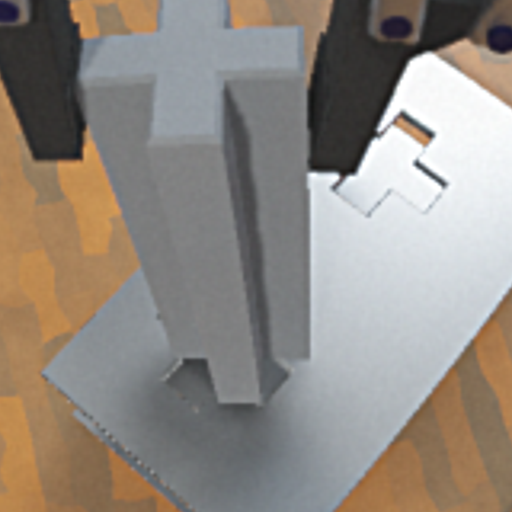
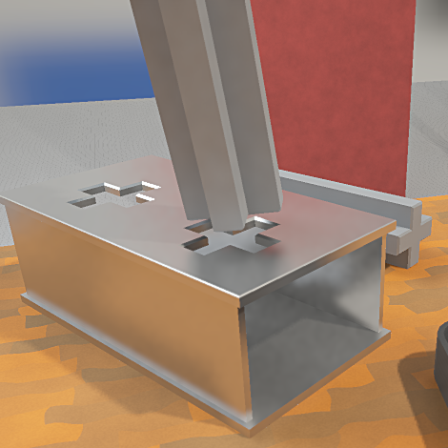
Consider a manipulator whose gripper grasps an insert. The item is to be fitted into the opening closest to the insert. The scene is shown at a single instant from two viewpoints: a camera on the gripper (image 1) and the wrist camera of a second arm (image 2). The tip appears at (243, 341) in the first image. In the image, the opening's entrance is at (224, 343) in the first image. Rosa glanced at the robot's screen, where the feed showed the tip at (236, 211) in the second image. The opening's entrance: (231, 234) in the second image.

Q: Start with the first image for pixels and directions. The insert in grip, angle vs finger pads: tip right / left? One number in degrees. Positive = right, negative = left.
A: 9
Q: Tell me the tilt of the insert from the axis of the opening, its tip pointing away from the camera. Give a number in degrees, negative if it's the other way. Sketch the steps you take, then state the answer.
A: If it were straight, the insert would be seen about 18° from end-on
It's seen about 25° from end-on
Its rear end leans 25 - 18 = 7° away from the camera, so its tip points towards the camera
=> -7
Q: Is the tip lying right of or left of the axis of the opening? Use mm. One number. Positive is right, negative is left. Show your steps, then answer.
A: Tip at (243, 341), opening at (224, 343)
Gap along the axis ≈ 7.9 mm
Pushed straight in, it lands at (242, 349)
Its miss has a component of 18.3 px right
Scale that way ≈ 3.46 px/mm
Offset = 18.3 / 3.46 = 5.3 mm
=> 5.3
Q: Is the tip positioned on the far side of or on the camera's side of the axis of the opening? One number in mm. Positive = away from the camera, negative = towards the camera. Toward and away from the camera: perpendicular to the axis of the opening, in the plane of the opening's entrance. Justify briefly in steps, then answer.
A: The first image: tip at (243, 341), opening at (224, 343)
The second image: tip at (236, 211), opening at (231, 234)
Let g be the gap along the axis, d the offset away from the first image's camera, and s the offset to the right in the first image
s ≈ 5.3 mm
In the first image it looks 0.4 mm out along the axis: 0.3 g + 0.95 d - 0.03 s = 0.4
In the second image it looks 9.1 mm out along the axis: 0.93 g + 0.06 d + 0.36 s = 9.1
Solving: g = 7.9 mm, d = -1.9 mm
=> -1.9
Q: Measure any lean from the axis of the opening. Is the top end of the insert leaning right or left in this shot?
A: Left.
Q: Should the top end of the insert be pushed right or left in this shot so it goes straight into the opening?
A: Right.
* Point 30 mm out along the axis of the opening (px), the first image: (223, 307)
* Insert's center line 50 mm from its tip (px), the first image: (227, 250)
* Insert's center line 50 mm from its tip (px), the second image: (209, 84)
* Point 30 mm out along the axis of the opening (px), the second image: (225, 160)
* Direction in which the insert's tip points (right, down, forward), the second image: [0.12, 0.84, 0.53]
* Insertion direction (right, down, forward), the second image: [0.00, 0.89, 0.46]
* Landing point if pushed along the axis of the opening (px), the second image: (237, 229)
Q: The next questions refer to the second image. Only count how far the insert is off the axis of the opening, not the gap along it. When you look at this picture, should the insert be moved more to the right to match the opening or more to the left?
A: left
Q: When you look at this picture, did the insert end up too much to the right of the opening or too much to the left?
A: right
